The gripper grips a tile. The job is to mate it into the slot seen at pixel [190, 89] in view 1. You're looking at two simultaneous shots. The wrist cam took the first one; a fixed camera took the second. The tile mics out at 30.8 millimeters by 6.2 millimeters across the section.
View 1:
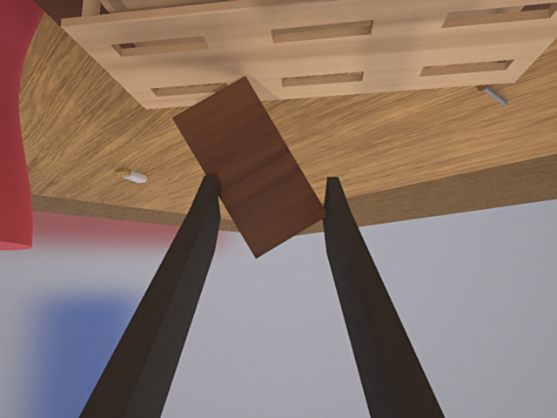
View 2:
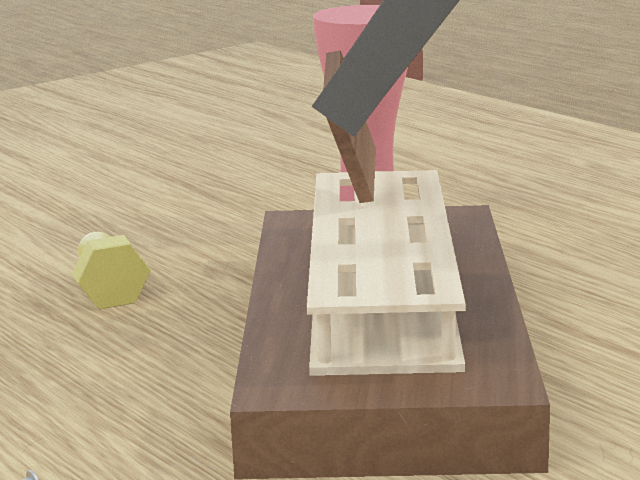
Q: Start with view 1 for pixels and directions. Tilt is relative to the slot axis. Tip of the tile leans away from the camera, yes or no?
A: No

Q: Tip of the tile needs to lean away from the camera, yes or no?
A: Yes

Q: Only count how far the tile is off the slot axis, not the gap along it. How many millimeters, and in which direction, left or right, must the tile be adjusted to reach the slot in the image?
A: 7.4 mm, left

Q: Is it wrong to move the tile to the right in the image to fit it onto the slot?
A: Yes

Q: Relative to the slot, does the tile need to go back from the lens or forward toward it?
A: Back from the lens, 12.6 mm.

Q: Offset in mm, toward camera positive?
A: 12.6 mm

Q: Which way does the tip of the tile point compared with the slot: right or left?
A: Left

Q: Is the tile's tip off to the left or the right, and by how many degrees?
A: The left, 32°

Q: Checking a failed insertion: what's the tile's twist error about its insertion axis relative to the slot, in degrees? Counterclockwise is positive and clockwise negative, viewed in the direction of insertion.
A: -7°

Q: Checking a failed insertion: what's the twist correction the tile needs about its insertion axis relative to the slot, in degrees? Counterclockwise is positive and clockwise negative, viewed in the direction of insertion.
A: 7°
